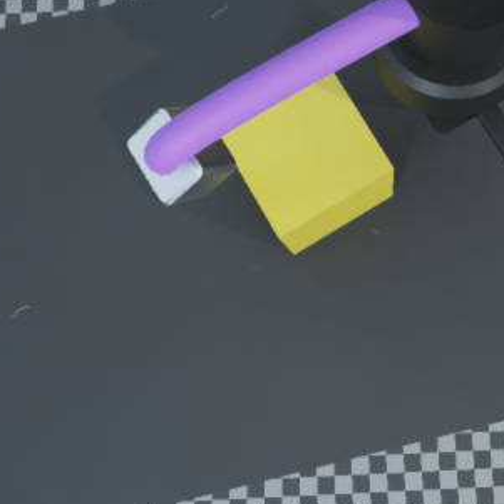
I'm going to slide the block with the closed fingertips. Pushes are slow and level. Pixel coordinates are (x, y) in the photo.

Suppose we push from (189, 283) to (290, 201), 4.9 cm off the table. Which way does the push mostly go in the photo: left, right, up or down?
right

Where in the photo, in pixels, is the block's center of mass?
(309, 163)

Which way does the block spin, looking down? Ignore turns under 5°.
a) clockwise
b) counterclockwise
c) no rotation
b
